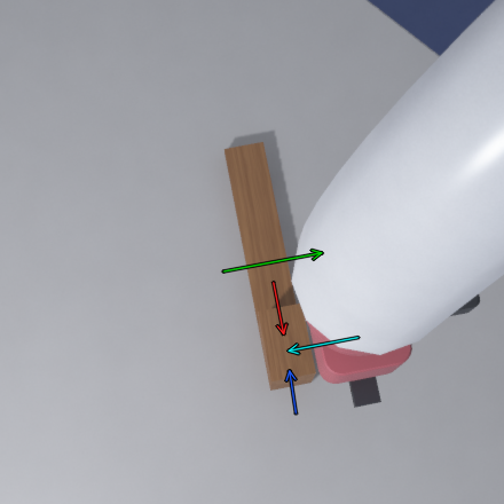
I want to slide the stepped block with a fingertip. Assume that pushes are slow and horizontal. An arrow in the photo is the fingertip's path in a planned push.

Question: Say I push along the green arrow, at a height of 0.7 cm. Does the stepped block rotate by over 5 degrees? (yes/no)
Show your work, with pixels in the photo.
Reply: The push goes from [223, 271] to [321, 253].
In the photo, it goes mostly right.
The center of mass is at [276, 308].
The push's line passes above the center of mass.
Pushing right, above the center of mass, turns it clockwise.
Answer: yes
